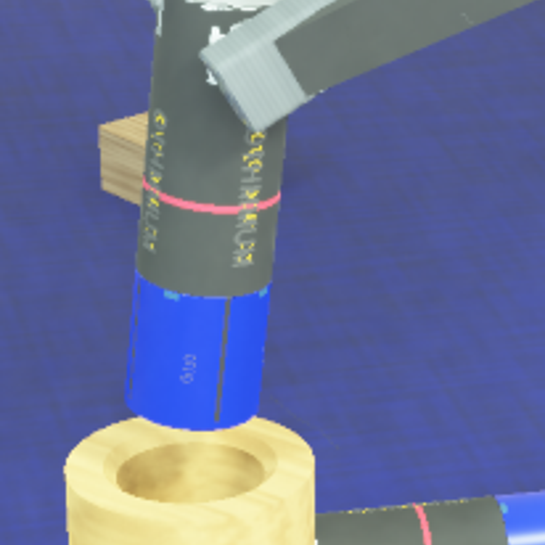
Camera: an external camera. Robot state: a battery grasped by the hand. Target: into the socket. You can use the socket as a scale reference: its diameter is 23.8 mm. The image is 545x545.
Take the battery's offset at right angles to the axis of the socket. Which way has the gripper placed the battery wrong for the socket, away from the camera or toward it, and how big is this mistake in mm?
Toward the camera, 1.6 mm.

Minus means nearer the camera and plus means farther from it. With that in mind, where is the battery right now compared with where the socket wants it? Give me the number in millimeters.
-1.6 mm

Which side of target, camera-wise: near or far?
Near.

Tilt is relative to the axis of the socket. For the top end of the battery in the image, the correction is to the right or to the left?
left

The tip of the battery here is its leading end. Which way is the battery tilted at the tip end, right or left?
Left

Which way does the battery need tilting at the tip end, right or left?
Right
